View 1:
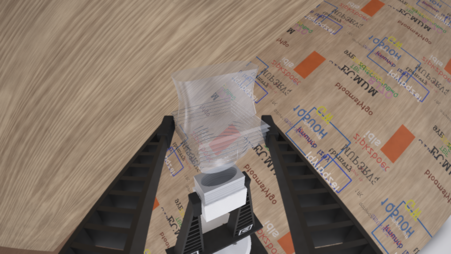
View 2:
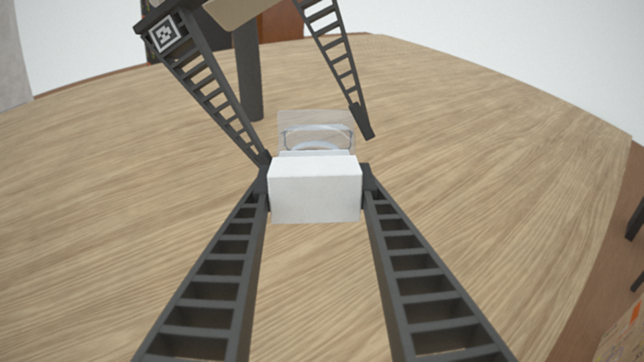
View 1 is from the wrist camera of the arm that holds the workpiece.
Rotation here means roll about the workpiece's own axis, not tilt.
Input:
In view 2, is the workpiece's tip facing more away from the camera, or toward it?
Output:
toward
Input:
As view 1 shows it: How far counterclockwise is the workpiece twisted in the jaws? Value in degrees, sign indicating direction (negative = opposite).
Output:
27
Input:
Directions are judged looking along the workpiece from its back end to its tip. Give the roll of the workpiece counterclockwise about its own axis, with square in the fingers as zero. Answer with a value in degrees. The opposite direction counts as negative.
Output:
27
